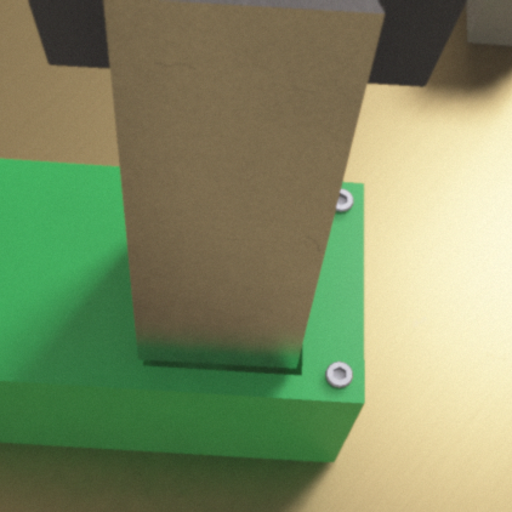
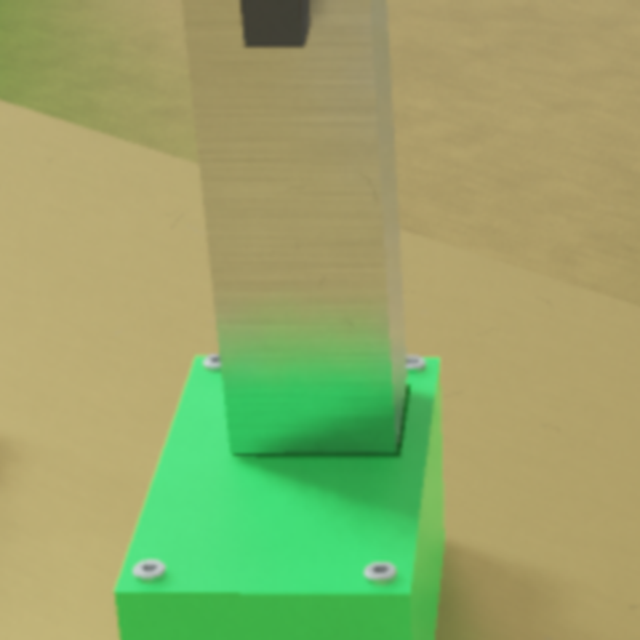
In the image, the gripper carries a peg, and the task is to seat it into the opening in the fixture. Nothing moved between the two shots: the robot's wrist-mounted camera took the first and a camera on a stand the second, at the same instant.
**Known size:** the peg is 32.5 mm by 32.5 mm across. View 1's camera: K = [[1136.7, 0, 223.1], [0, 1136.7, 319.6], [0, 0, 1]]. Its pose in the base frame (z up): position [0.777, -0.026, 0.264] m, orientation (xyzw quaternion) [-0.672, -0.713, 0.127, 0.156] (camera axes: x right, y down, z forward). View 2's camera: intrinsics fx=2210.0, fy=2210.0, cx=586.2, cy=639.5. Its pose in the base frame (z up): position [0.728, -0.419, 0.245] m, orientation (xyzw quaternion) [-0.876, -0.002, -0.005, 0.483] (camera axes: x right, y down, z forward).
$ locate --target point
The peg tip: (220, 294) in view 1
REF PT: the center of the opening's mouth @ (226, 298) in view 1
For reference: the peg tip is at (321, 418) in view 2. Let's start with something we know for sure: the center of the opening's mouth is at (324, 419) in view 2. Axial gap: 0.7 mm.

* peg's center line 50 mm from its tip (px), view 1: (229, 170)
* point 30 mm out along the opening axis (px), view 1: (235, 232)
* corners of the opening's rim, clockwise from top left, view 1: (154, 224), (305, 234), (302, 375), (143, 365)
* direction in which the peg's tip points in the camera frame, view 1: [-0.03, 0.40, 0.91]
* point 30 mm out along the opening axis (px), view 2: (316, 280)
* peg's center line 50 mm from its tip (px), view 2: (303, 182)
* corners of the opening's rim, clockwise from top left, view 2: (253, 382), (411, 384), (400, 457), (231, 456)
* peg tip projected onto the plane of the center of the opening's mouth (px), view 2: (322, 421)
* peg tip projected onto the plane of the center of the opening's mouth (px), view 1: (220, 296)
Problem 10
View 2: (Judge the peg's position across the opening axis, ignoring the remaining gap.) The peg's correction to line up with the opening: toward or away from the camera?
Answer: Away
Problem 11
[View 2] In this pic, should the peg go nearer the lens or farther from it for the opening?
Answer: Farther
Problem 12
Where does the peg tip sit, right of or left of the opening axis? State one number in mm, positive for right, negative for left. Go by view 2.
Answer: -0.5
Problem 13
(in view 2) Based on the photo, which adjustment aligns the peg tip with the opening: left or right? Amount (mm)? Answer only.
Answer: right, 0.5 mm
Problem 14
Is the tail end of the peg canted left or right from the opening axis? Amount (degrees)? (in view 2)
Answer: left, 1 degree
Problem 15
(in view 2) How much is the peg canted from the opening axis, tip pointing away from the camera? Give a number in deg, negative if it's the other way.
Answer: +1
